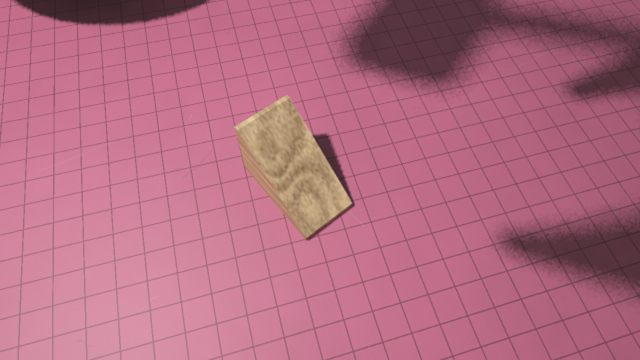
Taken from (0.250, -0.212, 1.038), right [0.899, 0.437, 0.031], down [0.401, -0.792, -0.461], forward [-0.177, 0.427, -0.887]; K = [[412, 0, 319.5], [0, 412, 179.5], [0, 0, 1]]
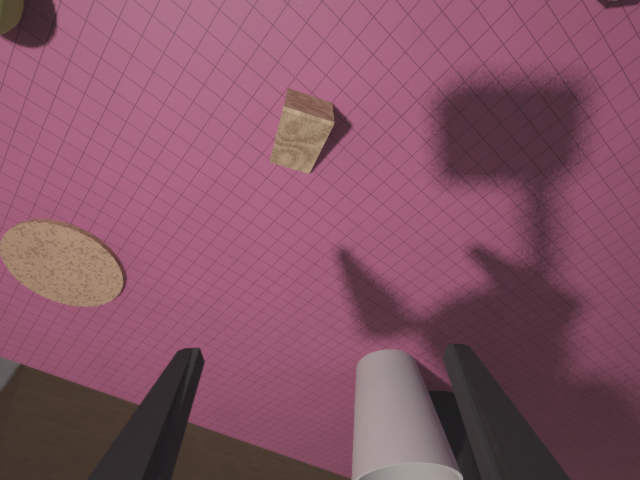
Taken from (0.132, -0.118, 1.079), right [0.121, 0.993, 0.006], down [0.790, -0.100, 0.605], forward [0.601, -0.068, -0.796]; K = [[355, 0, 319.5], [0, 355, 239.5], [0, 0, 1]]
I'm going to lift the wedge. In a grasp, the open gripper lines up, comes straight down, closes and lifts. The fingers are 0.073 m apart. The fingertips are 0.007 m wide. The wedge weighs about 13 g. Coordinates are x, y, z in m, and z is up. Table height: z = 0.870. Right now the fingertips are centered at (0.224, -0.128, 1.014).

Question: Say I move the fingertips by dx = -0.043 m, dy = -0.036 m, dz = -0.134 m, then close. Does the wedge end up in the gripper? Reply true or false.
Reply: false

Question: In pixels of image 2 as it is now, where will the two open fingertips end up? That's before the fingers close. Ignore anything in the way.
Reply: (176, 97) and (312, 94)

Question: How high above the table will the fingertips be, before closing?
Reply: 0.010 m

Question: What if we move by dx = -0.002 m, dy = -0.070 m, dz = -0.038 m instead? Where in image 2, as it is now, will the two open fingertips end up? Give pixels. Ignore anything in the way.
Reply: (56, 282) and (239, 279)

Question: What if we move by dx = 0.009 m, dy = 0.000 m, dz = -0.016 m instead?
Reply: (222, 330) and (429, 326)
